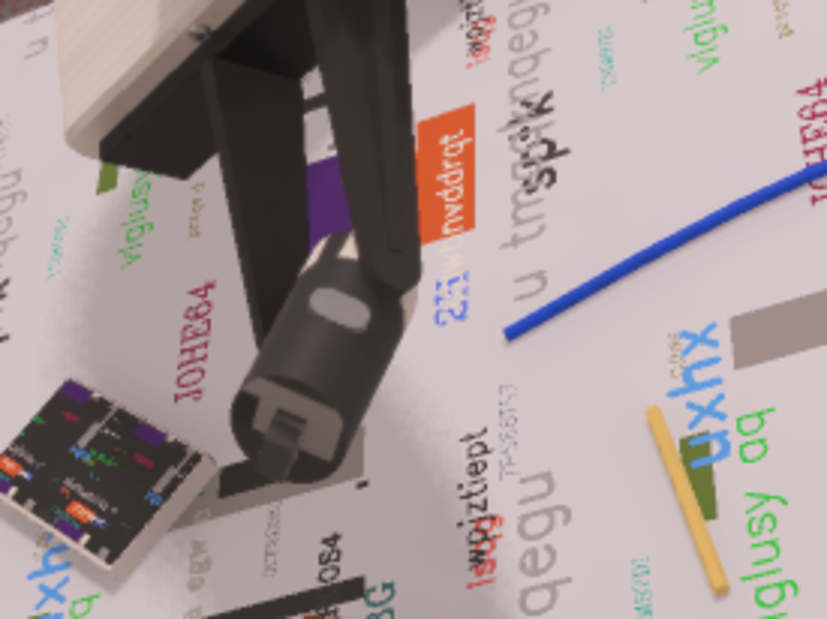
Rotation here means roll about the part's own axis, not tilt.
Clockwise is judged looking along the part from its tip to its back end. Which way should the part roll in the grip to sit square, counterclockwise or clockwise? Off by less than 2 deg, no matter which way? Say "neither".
Clockwise
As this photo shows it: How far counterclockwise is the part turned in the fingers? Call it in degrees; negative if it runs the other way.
24.7
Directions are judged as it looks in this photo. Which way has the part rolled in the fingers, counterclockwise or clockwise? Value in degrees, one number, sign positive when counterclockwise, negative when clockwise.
24.7
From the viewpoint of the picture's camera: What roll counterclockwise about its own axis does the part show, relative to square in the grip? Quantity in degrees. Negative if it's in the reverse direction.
24.7
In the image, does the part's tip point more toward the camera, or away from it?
Toward
